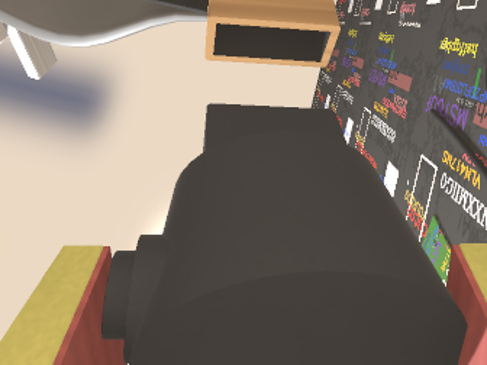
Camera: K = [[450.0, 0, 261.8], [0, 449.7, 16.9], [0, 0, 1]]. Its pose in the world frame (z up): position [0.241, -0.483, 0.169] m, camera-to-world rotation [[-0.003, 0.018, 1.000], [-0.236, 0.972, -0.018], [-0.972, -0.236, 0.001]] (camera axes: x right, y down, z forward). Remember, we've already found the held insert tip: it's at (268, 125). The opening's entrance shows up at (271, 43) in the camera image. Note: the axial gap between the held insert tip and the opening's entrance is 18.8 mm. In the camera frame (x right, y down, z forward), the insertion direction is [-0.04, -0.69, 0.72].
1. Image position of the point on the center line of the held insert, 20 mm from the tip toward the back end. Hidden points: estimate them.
(281, 207)

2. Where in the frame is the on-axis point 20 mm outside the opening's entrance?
(276, 120)

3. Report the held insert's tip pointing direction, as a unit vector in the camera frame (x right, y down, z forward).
[-0.09, -0.42, 0.90]

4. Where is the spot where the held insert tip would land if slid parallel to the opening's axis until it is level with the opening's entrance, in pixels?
(264, 54)

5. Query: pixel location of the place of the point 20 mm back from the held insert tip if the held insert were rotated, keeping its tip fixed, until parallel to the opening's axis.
(274, 231)

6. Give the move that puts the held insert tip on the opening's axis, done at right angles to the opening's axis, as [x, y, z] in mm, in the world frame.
[-2.4, -2.8, -0.9]

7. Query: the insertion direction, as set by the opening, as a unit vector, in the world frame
[0.71, -0.67, 0.20]

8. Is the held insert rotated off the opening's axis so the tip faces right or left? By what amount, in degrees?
4° left

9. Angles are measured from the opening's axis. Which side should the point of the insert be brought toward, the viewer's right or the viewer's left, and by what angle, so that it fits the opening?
The viewer's right, 4°

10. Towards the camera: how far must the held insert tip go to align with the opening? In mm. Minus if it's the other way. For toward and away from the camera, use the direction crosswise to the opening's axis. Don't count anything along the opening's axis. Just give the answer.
3.4

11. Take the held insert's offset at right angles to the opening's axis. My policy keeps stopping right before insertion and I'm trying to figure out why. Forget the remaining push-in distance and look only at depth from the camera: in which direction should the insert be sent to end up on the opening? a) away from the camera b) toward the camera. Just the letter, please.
b

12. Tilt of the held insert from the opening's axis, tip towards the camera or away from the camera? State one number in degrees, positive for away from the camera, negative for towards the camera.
19

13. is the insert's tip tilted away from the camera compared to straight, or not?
yes

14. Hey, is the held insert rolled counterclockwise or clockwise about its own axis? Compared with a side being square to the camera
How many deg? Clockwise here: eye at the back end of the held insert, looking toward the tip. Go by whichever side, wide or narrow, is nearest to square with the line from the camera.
15° clockwise

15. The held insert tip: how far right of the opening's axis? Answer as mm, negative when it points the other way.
-1.7

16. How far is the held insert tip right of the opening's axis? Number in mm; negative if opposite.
-1.7

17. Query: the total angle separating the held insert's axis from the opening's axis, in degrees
19
